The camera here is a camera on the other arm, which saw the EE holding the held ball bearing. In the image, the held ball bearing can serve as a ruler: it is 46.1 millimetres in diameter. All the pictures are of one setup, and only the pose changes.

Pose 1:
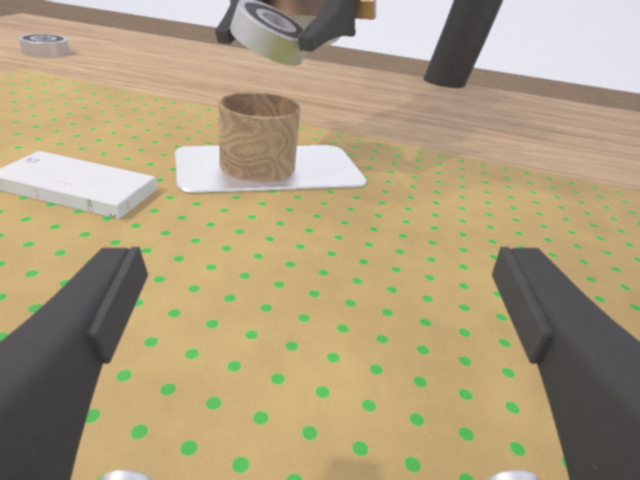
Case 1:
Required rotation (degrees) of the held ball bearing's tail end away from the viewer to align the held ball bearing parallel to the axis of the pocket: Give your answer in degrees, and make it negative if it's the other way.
8
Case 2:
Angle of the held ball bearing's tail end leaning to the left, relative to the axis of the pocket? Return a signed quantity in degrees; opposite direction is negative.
-19
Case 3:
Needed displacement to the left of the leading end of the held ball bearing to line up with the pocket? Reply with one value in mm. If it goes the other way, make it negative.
2.9

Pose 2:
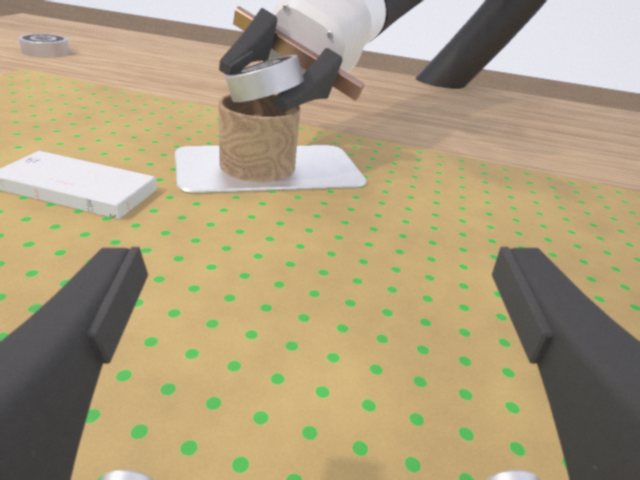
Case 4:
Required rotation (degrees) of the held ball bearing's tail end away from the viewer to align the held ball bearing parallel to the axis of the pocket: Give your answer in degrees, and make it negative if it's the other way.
-8
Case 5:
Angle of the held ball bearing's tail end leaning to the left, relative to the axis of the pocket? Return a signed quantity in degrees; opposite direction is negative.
21
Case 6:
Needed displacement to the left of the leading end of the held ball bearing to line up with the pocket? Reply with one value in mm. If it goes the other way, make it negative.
4.6

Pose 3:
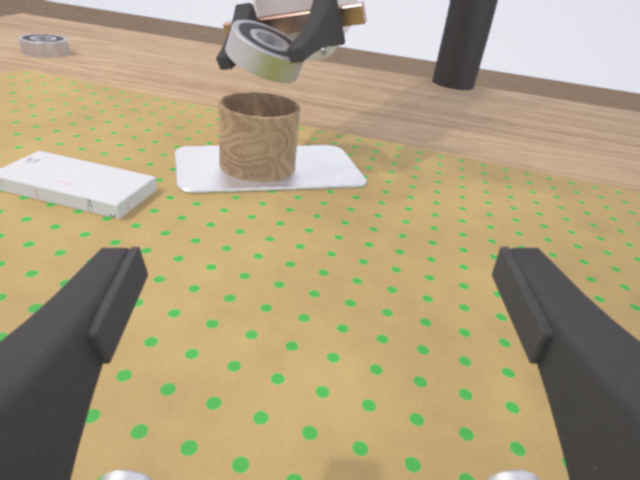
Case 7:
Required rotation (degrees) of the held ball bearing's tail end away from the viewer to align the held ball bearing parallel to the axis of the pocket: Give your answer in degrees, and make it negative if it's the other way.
9
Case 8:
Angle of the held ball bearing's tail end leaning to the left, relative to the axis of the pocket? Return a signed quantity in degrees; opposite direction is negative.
-17
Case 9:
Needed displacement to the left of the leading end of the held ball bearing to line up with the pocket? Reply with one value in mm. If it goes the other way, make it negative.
0.5

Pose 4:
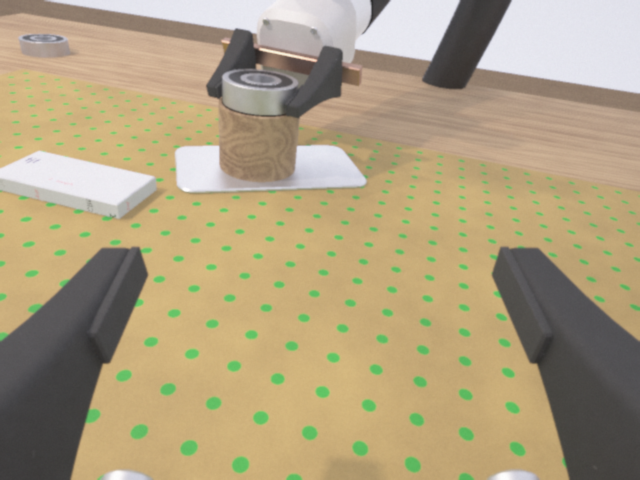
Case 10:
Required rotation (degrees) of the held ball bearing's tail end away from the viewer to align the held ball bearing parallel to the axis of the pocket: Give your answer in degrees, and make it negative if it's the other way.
0
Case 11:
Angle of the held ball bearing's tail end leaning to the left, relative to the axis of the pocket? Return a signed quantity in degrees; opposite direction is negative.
0
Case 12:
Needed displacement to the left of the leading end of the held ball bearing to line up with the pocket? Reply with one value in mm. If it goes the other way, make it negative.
0.0

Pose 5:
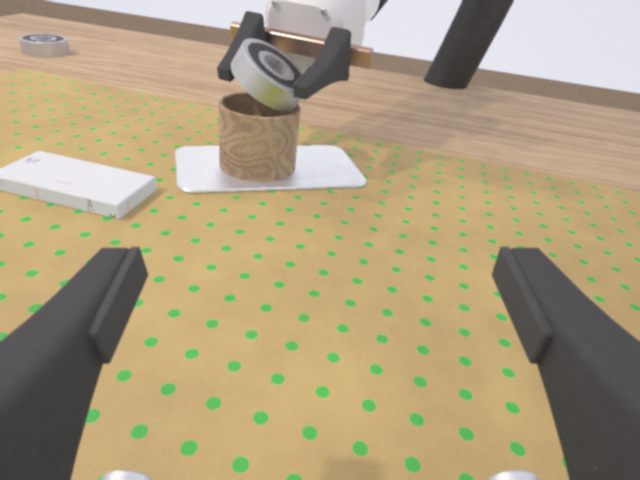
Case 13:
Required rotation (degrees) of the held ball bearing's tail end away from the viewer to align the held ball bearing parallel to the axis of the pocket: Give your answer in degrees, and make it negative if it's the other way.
13
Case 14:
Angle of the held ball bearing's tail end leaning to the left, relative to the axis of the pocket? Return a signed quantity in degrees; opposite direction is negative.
-28
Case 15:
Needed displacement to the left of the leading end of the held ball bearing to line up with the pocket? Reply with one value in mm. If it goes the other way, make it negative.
2.2

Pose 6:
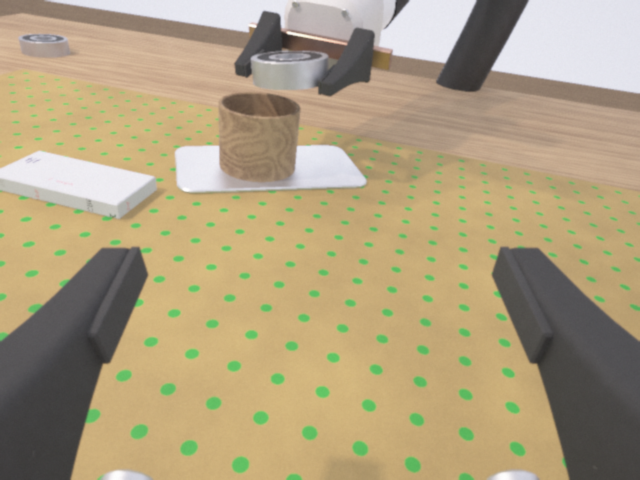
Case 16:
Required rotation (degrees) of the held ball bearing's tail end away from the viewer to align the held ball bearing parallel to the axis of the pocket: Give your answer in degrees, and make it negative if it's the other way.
-3
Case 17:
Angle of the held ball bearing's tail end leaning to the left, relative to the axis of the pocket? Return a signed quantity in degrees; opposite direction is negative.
7
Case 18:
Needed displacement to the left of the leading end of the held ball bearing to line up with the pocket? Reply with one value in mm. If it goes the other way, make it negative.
18.2
